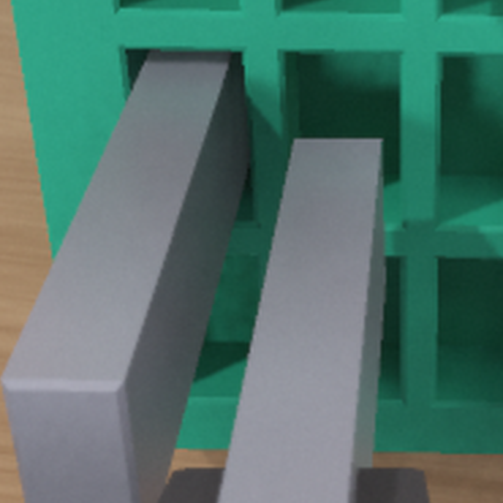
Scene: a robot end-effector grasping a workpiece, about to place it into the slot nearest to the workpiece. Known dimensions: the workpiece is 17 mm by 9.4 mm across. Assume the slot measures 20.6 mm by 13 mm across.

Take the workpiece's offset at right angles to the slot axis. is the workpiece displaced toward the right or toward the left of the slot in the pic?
toward the right
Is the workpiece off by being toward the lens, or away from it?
Away from the lens, 3.8 mm.
